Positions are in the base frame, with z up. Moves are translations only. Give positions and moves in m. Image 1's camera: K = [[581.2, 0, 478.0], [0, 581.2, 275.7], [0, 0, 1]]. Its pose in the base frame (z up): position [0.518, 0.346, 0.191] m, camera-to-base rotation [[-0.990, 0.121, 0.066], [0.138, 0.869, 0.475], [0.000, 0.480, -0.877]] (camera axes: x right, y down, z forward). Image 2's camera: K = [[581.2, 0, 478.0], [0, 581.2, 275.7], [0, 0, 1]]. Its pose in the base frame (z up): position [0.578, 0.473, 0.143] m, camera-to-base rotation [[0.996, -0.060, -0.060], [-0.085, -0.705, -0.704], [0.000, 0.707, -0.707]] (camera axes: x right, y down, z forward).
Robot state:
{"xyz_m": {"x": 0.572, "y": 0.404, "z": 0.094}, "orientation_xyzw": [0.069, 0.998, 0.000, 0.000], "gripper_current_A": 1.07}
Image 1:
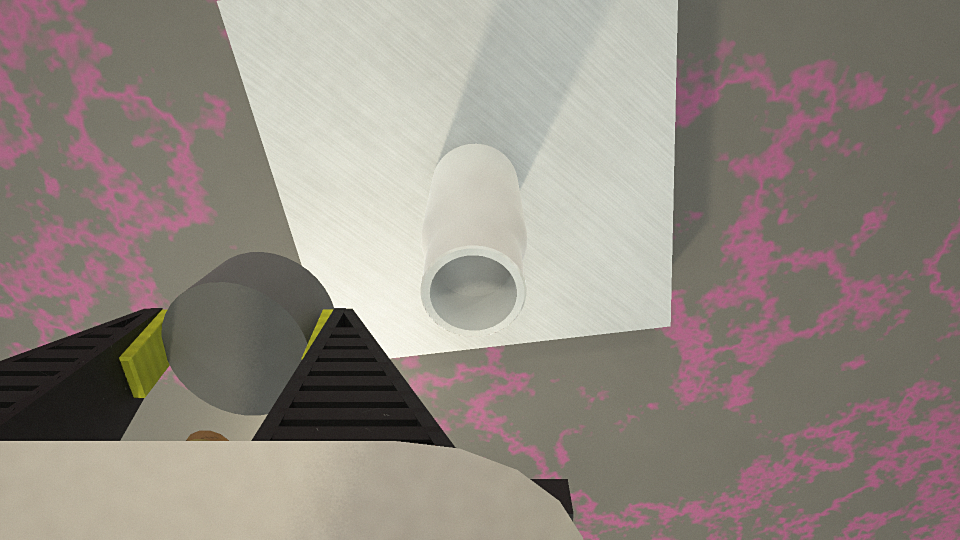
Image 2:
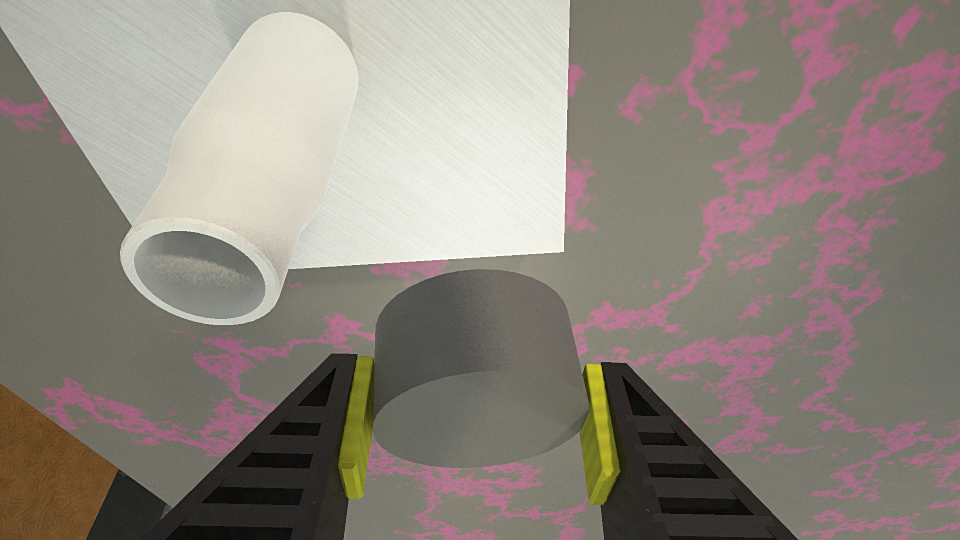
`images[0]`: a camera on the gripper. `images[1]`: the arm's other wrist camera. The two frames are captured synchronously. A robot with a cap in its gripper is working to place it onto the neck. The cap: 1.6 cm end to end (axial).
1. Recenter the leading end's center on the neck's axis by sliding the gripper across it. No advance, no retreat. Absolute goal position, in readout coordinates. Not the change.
{"x": 0.529, "y": 0.410, "z": 0.094}
